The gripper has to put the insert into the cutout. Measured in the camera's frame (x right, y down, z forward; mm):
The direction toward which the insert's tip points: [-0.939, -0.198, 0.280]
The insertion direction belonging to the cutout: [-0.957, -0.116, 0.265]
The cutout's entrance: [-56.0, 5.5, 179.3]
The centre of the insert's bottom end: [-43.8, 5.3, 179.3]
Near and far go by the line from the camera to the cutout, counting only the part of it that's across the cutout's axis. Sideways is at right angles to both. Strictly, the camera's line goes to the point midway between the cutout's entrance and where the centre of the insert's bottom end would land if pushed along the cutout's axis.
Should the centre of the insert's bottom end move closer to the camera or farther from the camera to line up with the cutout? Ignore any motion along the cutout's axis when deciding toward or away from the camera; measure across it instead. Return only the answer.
Closer

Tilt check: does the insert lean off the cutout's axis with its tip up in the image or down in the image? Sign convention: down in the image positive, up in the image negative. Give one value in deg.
-4.8

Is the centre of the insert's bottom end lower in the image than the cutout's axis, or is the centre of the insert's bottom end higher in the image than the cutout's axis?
Higher

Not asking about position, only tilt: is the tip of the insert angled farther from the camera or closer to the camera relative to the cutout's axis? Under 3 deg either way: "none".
none
